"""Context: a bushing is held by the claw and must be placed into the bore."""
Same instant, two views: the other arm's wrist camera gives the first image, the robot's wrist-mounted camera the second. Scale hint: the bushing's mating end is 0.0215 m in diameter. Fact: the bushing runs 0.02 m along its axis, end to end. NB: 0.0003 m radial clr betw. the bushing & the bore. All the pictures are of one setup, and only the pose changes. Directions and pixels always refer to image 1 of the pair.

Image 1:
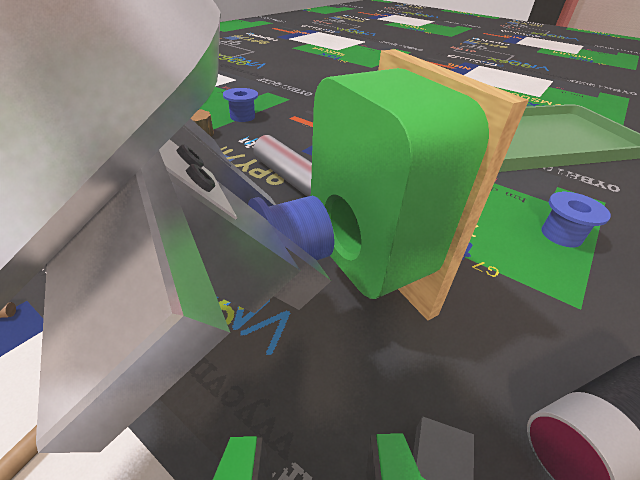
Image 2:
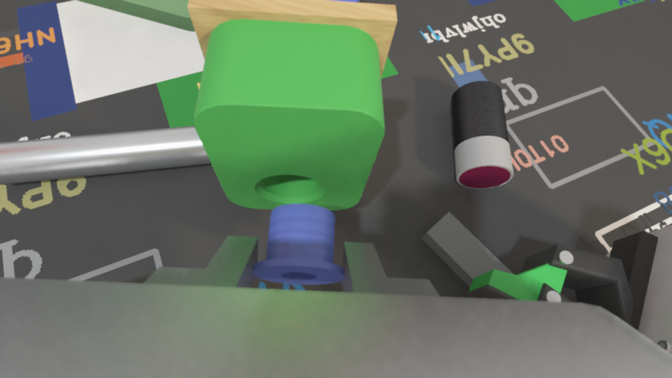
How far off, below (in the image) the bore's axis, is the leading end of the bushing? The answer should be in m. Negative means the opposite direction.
-0.003
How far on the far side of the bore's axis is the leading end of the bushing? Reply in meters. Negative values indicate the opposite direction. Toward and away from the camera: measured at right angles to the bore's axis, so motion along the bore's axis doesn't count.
-0.010
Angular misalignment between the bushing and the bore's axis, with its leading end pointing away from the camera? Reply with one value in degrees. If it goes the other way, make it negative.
-2
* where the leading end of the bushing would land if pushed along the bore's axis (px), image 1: x=351, y=216

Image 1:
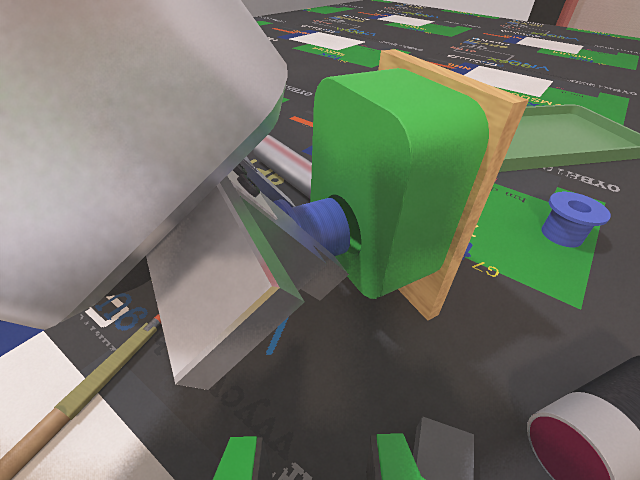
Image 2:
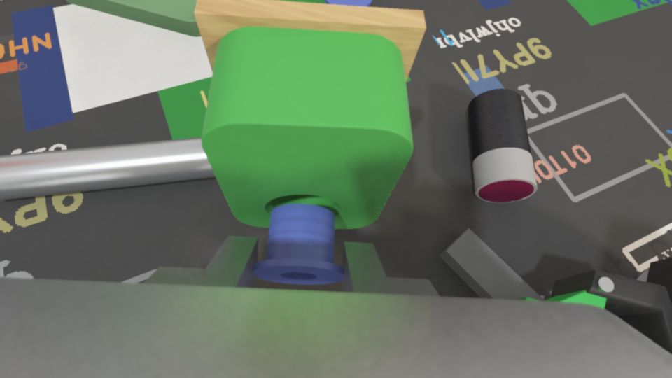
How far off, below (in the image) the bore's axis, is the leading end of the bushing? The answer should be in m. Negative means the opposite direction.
-0.001
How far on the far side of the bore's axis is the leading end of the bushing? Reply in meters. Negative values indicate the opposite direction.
-0.001
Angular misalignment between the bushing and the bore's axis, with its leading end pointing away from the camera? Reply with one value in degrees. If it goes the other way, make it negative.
-2
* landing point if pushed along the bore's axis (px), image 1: x=341, y=223

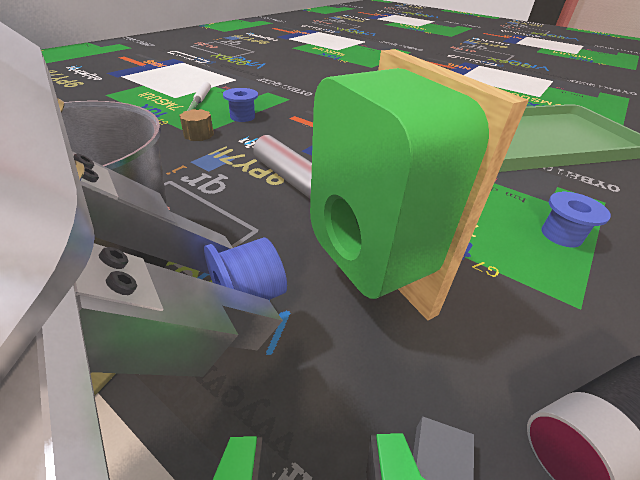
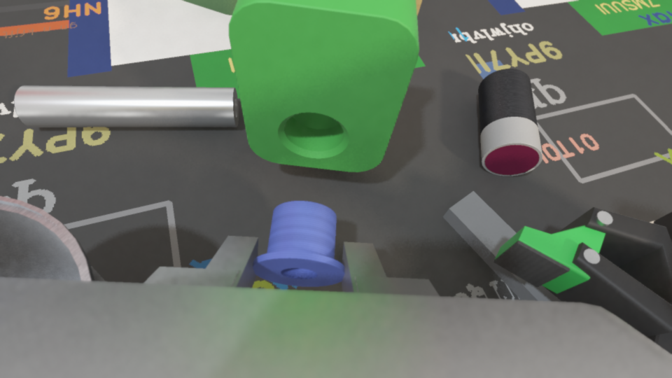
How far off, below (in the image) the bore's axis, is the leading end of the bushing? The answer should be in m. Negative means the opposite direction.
0.005
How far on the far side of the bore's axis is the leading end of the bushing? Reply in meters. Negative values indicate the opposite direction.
0.004
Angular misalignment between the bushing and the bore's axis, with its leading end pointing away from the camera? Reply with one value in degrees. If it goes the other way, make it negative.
1
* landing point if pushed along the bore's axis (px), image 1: x=340, y=242

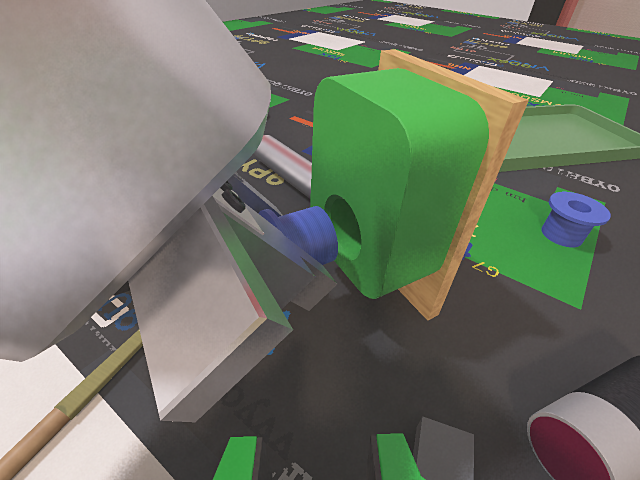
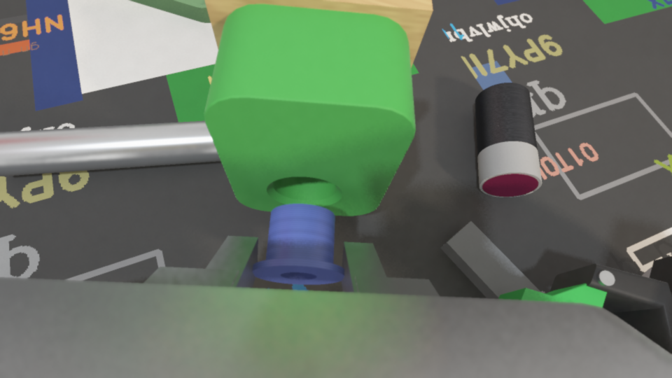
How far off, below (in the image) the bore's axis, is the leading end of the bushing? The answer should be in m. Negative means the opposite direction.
0.000
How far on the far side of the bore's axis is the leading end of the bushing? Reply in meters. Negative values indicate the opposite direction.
0.000
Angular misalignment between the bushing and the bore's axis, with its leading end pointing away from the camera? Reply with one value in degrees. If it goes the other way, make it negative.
0
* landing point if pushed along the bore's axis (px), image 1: x=341, y=227

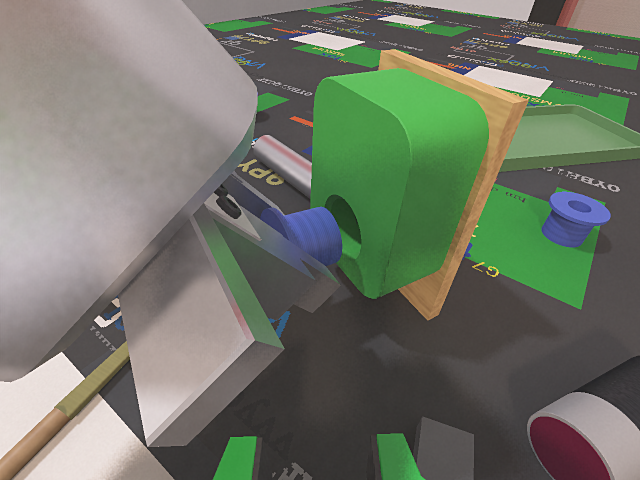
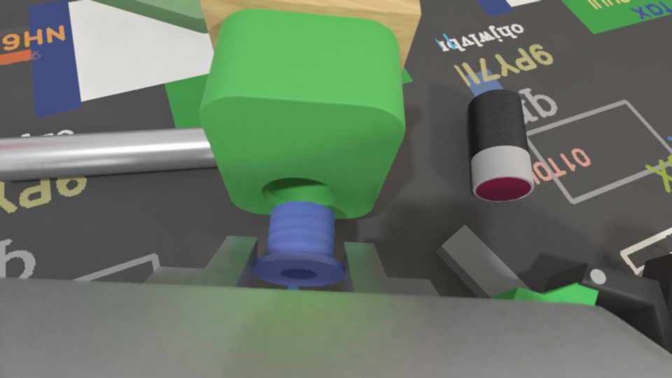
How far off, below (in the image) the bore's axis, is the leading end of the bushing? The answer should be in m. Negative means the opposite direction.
0.001
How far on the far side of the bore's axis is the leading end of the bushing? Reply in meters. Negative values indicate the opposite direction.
-0.002
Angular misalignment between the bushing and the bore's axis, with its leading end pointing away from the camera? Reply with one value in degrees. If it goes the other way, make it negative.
2
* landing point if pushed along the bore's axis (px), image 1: x=344, y=229
